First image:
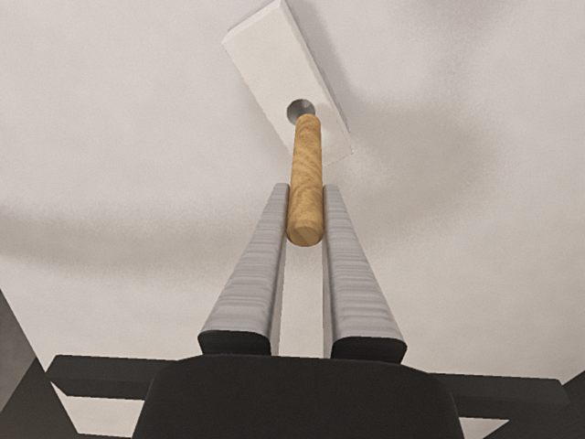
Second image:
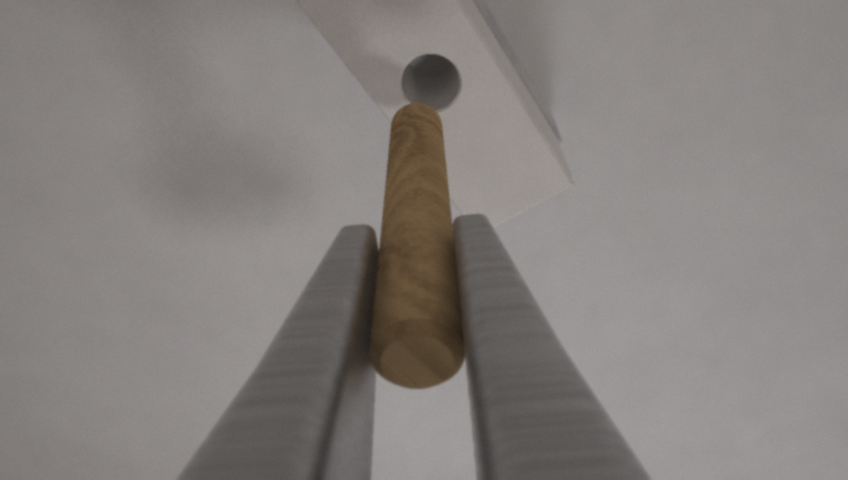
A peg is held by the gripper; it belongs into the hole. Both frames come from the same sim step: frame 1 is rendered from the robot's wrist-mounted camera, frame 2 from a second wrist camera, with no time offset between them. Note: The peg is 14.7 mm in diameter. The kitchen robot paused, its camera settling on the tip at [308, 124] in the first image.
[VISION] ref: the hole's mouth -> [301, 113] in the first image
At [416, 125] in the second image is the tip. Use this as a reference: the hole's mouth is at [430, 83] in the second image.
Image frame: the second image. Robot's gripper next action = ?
Tilt the peg's back end 3° away from the viewer, pivoting on its tip. Shift the peg 0.35 cm to the right and 0.37 cm toward the viewer. Then push it straight in.
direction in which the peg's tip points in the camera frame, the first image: [0.05, -0.66, 0.75]
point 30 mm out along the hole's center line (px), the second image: [429, 122]
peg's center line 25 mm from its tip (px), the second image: [416, 162]
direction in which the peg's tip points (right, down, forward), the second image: [0.00, -0.55, 0.84]
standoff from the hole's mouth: 2.40 cm
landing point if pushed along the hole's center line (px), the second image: [419, 94]
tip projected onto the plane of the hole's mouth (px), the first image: [307, 109]
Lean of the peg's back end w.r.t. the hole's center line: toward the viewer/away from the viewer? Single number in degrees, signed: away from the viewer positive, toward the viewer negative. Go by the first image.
2
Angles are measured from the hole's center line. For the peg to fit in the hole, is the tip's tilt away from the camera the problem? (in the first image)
No
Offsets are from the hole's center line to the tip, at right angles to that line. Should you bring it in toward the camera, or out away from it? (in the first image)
Out away from it
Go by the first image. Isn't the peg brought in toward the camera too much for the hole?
Yes
